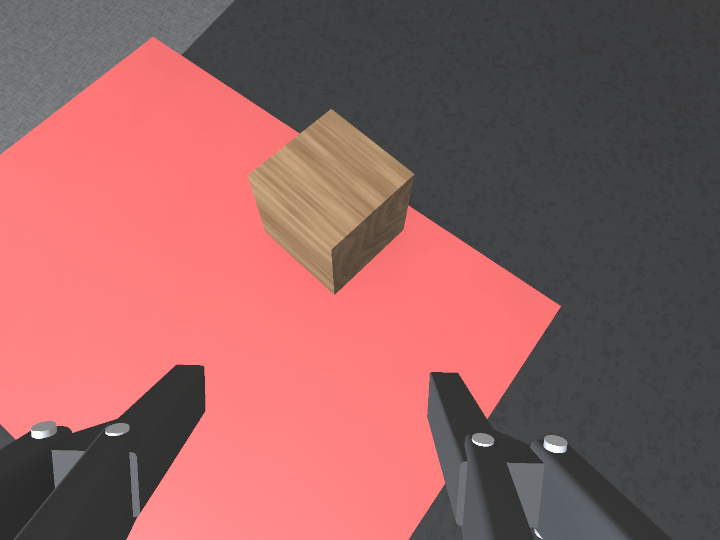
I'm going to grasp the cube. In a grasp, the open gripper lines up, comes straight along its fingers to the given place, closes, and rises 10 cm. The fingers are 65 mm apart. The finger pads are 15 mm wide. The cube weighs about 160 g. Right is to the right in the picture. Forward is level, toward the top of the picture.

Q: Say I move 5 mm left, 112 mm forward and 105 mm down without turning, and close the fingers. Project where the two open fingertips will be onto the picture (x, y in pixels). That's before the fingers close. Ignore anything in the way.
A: [266, 224] and [382, 228]

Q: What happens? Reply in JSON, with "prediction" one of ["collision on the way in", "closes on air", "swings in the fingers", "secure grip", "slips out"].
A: {"prediction": "slips out"}
